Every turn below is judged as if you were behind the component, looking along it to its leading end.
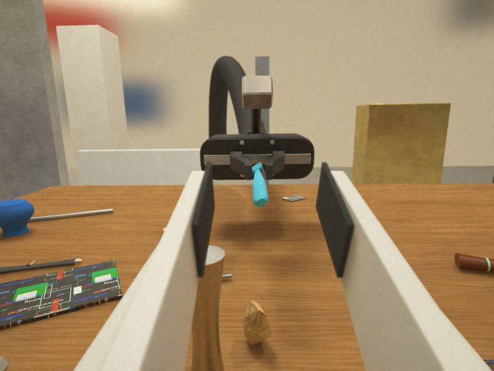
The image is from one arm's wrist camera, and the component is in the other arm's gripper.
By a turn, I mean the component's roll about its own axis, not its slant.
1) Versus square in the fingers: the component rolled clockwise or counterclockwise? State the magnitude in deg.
30° clockwise
